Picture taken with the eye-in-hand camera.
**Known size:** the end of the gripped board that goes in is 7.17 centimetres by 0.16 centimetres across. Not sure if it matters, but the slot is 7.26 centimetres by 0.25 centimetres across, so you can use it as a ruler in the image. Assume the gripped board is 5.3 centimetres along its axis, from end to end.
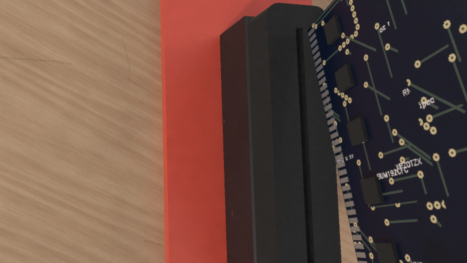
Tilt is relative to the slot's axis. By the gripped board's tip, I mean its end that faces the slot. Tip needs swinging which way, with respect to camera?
Toward the camera.
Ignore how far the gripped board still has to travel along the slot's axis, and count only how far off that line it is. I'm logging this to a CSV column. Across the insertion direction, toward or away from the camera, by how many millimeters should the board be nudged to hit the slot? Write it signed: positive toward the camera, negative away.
1
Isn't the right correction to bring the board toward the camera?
Yes
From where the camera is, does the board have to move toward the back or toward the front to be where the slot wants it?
front
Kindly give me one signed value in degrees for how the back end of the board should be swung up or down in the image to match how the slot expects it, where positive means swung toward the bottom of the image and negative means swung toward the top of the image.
+15°
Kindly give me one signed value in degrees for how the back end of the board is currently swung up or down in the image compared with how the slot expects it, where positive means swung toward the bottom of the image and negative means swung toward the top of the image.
-15°
